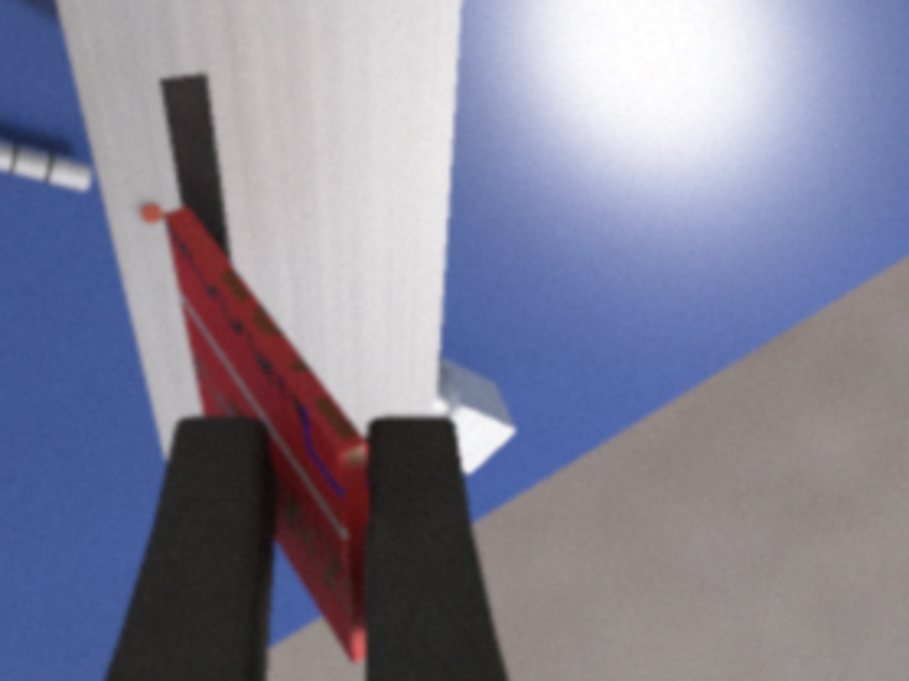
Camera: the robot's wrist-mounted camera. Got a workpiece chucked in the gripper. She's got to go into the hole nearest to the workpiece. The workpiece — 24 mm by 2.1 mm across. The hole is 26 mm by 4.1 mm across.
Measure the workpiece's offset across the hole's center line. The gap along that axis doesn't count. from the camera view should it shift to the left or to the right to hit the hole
to the right
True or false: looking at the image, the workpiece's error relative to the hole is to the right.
False
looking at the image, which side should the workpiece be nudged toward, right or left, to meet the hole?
right
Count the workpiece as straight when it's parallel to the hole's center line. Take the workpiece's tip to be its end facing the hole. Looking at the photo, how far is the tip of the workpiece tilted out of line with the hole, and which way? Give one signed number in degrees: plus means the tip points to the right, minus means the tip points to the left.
-15°
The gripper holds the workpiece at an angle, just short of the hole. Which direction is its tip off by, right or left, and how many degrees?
Left, 15 degrees
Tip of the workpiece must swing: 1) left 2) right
2
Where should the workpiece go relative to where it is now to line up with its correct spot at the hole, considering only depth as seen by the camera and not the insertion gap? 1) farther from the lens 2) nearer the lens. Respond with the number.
2
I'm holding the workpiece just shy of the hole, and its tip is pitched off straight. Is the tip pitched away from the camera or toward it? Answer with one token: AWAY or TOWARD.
AWAY
